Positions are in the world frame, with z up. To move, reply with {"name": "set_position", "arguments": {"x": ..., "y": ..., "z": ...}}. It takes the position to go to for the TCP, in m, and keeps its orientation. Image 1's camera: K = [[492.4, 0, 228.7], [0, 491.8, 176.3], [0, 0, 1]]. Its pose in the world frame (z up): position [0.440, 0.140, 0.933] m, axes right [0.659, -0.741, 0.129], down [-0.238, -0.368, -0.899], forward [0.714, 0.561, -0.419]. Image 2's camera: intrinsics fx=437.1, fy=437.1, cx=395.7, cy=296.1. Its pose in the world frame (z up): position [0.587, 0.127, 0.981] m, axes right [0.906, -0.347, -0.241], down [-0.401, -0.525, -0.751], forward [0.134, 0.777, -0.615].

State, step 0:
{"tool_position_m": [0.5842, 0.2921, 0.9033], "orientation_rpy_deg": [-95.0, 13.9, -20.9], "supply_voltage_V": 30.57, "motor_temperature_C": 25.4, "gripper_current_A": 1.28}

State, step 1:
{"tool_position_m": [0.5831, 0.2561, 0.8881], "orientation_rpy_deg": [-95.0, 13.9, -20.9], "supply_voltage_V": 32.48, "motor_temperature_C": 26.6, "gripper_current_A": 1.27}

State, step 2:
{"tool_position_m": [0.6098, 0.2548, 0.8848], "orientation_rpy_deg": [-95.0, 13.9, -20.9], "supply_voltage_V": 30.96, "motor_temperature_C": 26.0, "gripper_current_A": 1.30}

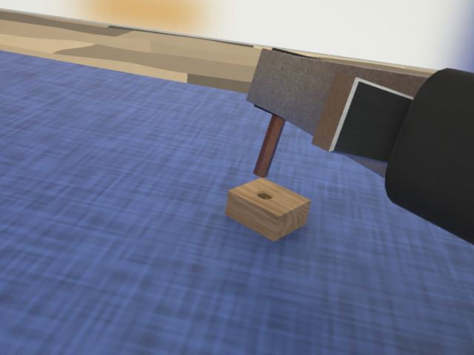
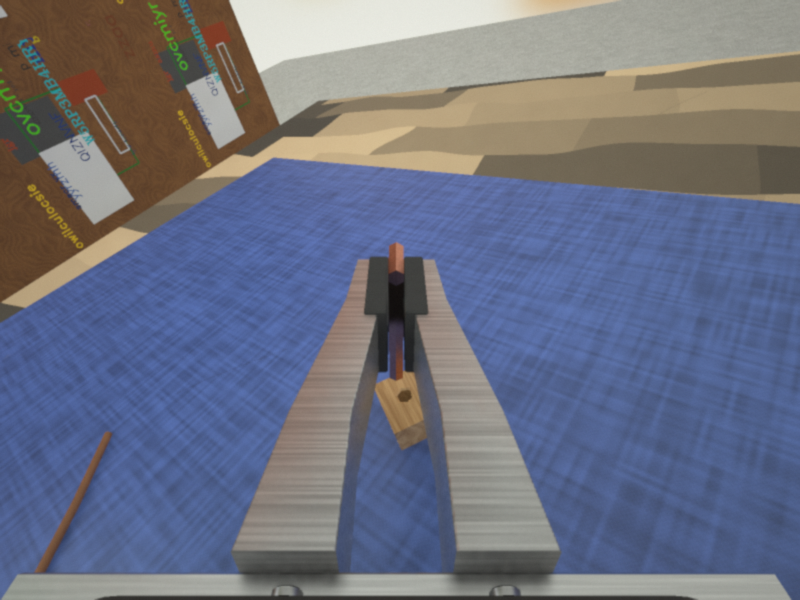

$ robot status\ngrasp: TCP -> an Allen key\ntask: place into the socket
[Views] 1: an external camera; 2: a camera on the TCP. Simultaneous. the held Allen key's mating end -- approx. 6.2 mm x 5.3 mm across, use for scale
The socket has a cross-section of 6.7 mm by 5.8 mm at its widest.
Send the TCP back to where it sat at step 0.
{"name": "set_position", "arguments": {"x": 0.5842, "y": 0.2921, "z": 0.9033}}

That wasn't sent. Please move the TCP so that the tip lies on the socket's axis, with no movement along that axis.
{"name": "set_position", "arguments": {"x": 0.6098, "y": 0.2504, "z": 0.8848}}

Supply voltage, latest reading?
30.96 V
